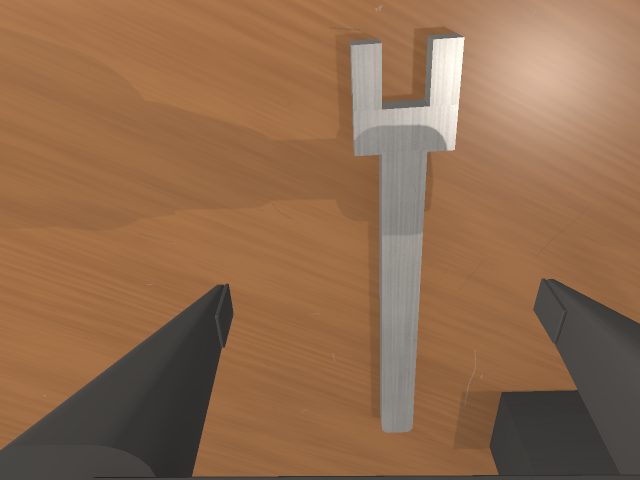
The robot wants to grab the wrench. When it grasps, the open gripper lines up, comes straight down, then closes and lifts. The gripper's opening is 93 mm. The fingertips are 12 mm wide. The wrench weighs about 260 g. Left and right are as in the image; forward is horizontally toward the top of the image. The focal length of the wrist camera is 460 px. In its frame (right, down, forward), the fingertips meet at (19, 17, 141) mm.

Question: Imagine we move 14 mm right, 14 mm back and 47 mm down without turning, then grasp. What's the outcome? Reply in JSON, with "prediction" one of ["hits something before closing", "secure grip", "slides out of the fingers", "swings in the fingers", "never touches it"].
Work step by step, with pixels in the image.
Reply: Open fingertips: (288, 254) and (517, 250)
Their height above the table: 6 mm
Way in: clear.
The fingers overlap it by 3 mm from their tips.
Width at the pads: 15 mm
Once gripped, the pads press on it head-on.
Weight: about 260 g
Center of mass: (399, 263), 7 mm horizontally from the middle of where it's gripped
The pads can hold that.
Answer: {"prediction": "secure grip"}
